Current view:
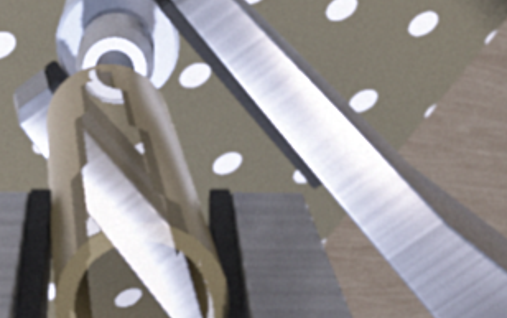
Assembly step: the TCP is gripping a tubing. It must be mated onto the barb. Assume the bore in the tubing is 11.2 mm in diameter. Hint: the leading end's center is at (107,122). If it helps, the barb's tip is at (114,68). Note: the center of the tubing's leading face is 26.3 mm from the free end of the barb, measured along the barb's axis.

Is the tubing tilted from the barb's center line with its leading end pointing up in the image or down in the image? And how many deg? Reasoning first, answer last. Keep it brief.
Leading end at (107,122)
50 mm back along its center line: (138,287)
If it were straight, that would be at (89,284)
The difference has a component of 3.3 px down in the image
At about 11.06 px/mm, that's 3.3 / 11.06 = 0.3 mm
Its tail end leans asin(0.3 / 50) = 0° that way
=> 0 degrees
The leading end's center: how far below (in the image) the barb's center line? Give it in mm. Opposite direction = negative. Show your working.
Leading end at (107,122), barb at (114,68)
Gap along the axis ≈ 26.3 mm
Pushed straight on, it lands at (113,69)
Its miss has a component of 0.5 px down in the image
Scale that way ≈ 7.22 px/mm
Offset = 0.5 / 7.22 = 0.1 mm
=> 0.1
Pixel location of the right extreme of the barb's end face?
(146,69)
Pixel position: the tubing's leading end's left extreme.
(46,123)
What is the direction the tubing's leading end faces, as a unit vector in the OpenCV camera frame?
[-0.02, -0.21, 0.98]
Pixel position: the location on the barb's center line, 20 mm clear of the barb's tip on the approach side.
(110,108)
